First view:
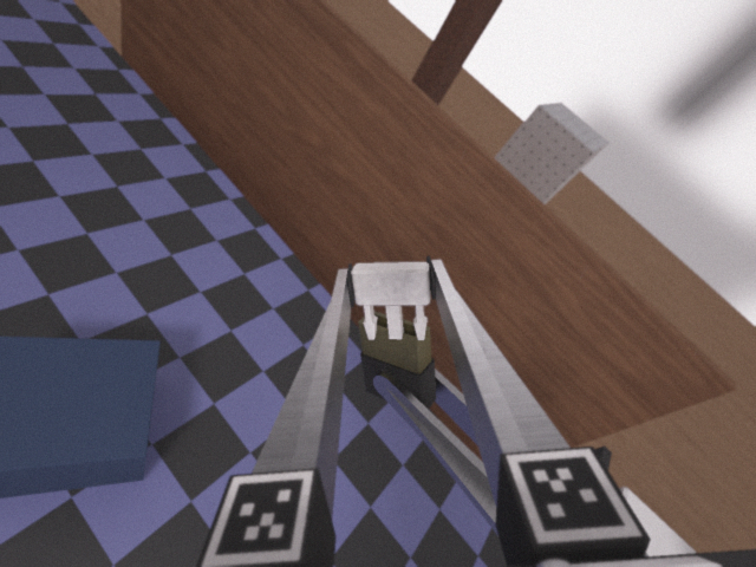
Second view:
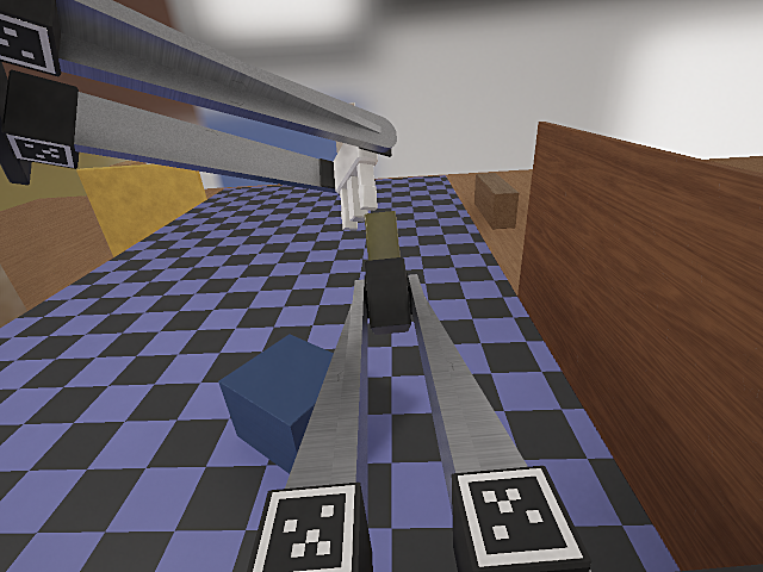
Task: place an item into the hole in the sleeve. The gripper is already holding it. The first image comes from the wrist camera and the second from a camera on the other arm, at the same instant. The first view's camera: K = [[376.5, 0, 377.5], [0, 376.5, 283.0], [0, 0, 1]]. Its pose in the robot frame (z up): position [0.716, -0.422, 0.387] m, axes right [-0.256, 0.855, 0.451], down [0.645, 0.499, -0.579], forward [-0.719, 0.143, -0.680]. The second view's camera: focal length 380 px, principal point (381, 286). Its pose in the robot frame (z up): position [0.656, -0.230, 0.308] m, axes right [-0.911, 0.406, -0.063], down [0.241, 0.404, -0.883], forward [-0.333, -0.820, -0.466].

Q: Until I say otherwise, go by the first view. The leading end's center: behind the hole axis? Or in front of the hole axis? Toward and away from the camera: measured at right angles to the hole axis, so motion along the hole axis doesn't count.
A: In front
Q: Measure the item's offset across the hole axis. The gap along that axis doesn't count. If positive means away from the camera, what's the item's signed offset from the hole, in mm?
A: -12.0 mm
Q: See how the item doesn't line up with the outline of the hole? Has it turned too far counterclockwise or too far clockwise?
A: counterclockwise
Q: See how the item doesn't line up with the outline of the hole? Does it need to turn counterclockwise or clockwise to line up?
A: clockwise
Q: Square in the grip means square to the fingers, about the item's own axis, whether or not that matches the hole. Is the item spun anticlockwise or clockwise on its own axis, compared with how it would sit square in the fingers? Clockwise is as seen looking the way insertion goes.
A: Clockwise
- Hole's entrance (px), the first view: (392, 324)
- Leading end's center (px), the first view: (396, 335)
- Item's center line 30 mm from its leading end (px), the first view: (390, 278)
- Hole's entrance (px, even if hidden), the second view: (381, 227)
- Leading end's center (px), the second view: (359, 219)
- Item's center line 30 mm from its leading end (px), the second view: (353, 155)
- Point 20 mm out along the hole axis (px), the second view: (377, 186)
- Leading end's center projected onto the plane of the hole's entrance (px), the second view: (359, 223)
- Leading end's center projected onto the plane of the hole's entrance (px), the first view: (396, 338)
